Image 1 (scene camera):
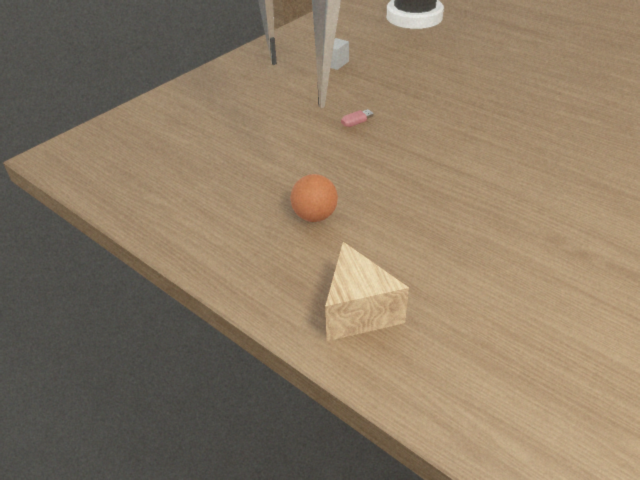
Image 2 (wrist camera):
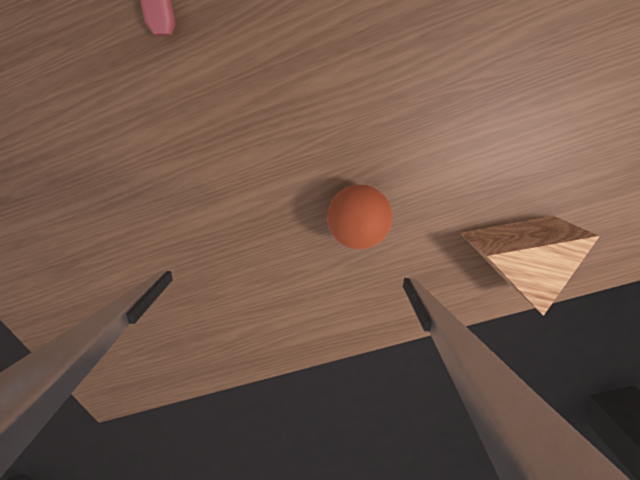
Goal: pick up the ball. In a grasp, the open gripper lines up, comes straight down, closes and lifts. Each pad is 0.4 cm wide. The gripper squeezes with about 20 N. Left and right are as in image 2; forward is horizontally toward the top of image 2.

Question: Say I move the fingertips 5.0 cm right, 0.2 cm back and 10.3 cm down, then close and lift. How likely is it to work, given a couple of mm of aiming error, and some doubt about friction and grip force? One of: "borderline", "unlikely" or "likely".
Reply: borderline
